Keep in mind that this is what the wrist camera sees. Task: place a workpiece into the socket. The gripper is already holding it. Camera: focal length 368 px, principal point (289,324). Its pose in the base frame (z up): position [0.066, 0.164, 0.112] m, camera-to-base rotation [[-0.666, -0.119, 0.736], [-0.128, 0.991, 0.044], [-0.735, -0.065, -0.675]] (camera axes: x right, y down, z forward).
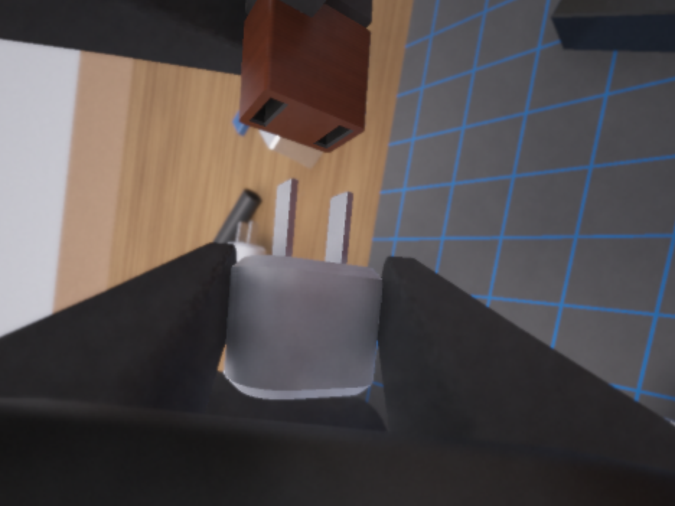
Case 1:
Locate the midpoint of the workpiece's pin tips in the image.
(315,188)
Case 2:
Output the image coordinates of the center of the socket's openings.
(301,126)
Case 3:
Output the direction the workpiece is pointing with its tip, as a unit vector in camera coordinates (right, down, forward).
[0.08, -0.99, -0.08]
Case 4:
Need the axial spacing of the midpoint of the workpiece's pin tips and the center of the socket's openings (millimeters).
5.3
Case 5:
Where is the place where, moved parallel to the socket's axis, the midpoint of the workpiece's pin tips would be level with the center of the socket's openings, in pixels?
(317,162)
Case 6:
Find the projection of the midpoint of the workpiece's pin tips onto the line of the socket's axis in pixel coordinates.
(300,157)
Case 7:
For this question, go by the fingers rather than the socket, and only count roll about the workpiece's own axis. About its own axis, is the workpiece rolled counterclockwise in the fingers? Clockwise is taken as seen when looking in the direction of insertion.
no
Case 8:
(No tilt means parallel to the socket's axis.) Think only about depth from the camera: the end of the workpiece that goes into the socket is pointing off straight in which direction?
Toward the camera
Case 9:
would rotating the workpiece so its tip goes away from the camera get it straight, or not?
yes
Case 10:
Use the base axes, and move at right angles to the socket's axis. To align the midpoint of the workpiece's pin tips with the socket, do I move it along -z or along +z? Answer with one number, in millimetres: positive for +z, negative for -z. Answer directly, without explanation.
11.6
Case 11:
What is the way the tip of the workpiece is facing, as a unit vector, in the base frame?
[0.00, -1.00, 0.06]
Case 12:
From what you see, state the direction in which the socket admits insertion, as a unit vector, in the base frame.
[0.07, -1.00, 0.02]
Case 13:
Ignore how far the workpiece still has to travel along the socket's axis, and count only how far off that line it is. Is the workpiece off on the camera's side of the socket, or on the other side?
the other side
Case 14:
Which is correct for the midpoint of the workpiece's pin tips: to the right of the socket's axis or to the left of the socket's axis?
right
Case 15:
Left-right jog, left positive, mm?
3.2 mm
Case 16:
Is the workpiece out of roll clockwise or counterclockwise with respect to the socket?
counterclockwise
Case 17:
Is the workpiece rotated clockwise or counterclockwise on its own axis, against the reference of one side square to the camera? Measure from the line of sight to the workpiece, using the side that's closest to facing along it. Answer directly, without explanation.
clockwise
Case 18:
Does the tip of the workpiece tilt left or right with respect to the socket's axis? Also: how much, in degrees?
1 deg right
